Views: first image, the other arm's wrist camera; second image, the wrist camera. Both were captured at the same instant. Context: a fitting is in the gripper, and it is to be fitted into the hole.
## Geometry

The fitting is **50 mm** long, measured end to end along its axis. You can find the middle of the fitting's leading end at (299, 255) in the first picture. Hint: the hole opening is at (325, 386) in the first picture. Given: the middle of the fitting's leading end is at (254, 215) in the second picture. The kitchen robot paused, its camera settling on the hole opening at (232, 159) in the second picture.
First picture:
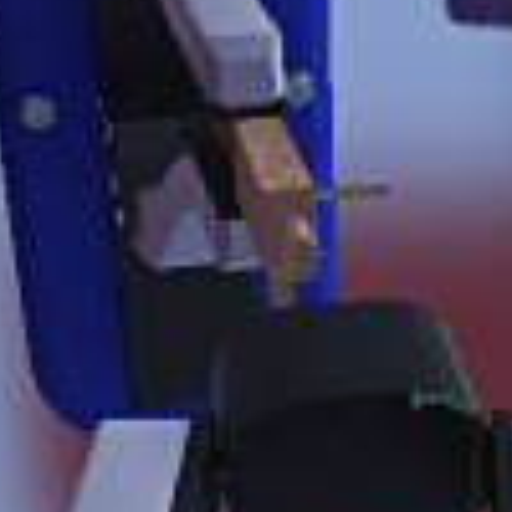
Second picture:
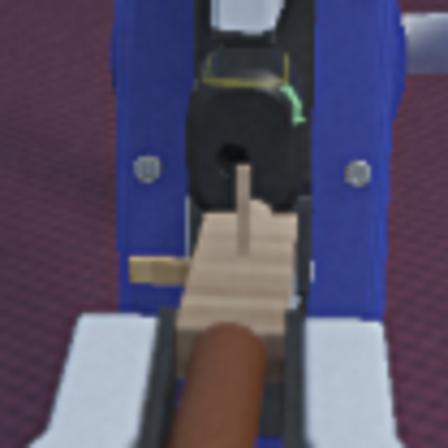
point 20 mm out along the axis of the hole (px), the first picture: (300, 279)
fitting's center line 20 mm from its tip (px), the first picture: (268, 182)
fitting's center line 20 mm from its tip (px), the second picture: (238, 302)
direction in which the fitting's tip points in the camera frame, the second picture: [0.05, -0.45, 0.89]
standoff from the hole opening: 19 mm
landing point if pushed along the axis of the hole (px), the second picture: (258, 161)
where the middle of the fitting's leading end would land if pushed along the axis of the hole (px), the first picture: (323, 353)

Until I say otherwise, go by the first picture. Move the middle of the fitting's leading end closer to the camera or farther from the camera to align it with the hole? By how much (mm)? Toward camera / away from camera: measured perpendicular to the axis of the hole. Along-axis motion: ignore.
3 mm farther

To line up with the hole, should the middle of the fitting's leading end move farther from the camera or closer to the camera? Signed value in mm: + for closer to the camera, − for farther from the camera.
-3

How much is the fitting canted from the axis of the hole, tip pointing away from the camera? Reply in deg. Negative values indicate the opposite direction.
-2

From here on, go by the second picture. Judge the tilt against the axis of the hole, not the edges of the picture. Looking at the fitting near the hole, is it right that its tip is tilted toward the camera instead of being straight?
Yes

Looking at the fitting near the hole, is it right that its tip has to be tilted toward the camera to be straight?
No
